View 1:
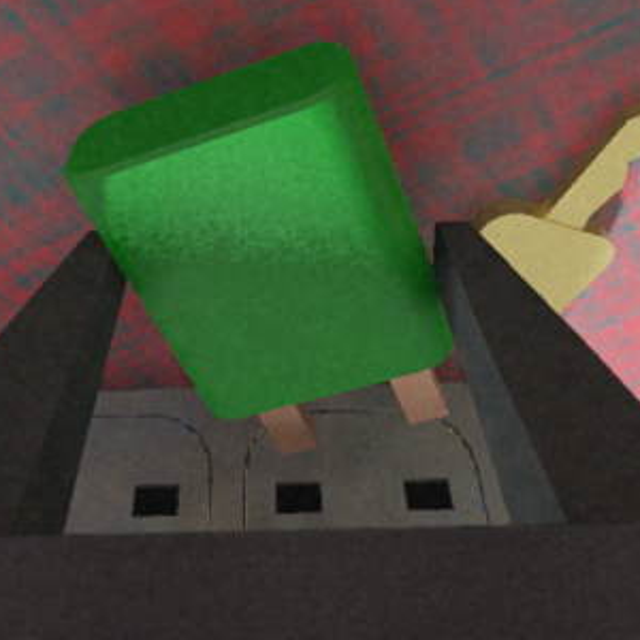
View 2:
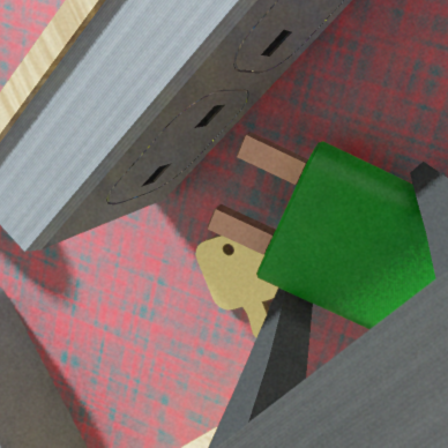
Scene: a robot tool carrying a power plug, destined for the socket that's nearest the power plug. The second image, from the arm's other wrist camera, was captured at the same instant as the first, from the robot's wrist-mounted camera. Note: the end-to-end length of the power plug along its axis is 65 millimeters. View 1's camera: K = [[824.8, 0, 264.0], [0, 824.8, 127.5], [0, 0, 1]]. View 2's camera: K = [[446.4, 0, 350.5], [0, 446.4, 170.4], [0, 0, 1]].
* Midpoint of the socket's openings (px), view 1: (363, 495)
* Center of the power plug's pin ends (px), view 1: (363, 427)
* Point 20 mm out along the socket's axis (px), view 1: (369, 432)
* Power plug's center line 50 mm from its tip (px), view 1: (246, 196)
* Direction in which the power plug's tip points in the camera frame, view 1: [0.37, 0.80, 0.47]
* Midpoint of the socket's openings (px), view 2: (182, 146)
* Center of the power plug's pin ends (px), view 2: (227, 180)
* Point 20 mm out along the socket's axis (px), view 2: (236, 205)
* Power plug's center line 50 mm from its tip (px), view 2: (398, 261)
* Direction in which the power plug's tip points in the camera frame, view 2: [-0.90, -0.43, -0.05]
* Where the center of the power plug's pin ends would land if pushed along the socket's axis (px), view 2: (193, 143)
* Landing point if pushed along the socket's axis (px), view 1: (360, 468)

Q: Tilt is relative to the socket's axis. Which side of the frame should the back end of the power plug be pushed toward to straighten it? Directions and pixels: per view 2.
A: Left

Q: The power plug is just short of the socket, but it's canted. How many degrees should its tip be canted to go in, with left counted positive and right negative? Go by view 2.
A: -22°

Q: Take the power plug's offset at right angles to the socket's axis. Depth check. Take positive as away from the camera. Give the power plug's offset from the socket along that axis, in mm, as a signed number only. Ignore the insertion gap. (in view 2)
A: +4

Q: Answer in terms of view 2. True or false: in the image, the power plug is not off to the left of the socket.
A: True

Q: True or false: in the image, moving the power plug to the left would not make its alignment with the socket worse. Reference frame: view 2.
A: True

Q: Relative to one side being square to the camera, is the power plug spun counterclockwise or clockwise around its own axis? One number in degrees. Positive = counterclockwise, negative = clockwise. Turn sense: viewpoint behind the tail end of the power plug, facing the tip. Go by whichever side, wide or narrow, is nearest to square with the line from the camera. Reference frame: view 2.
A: 24

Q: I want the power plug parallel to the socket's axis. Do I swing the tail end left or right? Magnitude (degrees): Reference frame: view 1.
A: Right, 22°
